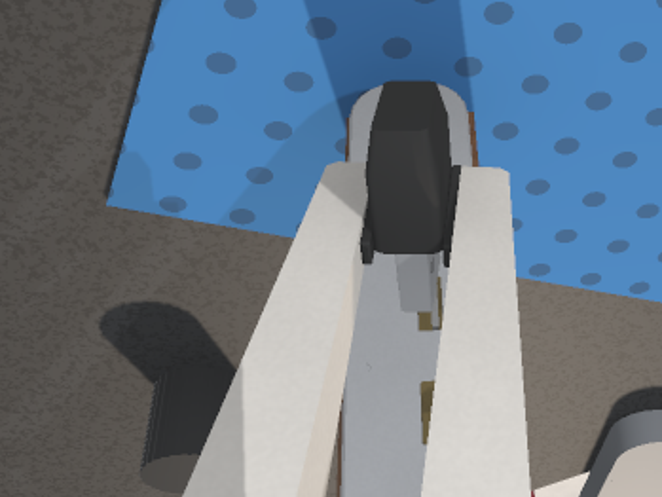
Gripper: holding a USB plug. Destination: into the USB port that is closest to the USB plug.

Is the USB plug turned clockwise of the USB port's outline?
Yes.

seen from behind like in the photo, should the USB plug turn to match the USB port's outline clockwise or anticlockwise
anticlockwise

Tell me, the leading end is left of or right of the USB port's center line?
Left

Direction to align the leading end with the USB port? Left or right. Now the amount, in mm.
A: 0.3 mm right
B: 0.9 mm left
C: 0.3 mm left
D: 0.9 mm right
D

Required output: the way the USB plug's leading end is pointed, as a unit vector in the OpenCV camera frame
[0.00, 0.85, 0.53]

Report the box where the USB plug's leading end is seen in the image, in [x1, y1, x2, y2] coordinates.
[400, 257, 441, 312]

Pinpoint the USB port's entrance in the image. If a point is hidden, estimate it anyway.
x=434, y=411

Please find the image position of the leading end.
x=421, y=284

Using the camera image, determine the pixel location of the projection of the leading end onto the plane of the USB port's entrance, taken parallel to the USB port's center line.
x=430, y=422

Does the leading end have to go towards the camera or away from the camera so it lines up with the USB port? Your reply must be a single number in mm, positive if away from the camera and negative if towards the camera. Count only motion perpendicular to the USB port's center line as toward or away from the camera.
1.9

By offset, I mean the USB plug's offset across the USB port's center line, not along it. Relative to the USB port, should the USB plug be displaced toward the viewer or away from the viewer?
Away from the viewer

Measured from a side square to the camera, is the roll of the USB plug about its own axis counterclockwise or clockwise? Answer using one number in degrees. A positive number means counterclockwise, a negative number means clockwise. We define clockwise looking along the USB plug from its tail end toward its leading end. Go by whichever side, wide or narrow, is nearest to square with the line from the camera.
-10

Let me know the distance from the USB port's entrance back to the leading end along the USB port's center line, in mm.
43.5 mm

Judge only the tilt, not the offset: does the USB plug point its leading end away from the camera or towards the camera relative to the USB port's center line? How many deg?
Towards, 15 degrees

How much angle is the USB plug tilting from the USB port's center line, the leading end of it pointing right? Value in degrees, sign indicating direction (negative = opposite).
1
